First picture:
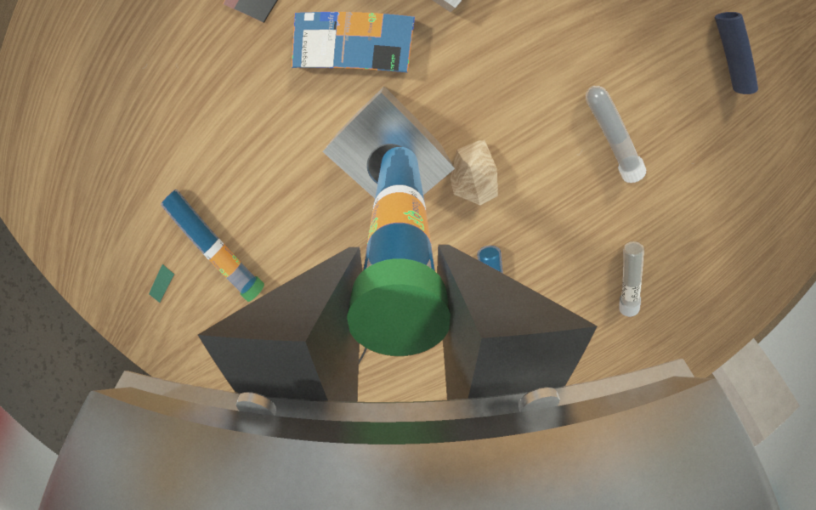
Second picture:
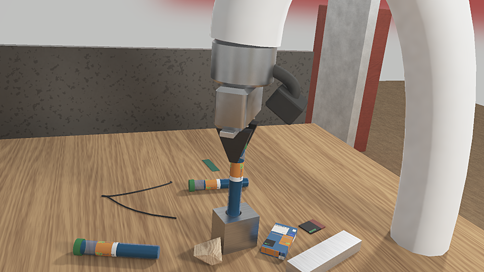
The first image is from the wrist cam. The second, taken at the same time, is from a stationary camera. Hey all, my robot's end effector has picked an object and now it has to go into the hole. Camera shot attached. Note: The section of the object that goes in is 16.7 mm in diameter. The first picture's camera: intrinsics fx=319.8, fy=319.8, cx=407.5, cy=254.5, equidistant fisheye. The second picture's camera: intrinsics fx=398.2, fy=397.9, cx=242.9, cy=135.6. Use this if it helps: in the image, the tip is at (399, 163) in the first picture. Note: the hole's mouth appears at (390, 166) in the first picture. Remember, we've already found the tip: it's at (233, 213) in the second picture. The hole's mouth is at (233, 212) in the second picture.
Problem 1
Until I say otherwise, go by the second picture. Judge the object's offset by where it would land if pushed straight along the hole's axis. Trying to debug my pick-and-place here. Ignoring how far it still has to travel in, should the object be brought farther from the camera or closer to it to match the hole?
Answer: Farther
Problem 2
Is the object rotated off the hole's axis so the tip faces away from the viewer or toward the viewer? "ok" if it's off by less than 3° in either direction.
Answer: ok
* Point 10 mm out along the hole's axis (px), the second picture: (233, 205)
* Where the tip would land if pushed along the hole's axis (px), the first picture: (399, 163)
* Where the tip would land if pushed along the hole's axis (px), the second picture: (233, 214)
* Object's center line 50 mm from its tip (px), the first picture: (399, 210)
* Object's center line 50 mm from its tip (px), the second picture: (236, 178)
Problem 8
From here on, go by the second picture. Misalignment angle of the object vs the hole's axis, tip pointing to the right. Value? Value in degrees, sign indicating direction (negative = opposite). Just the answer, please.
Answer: 0
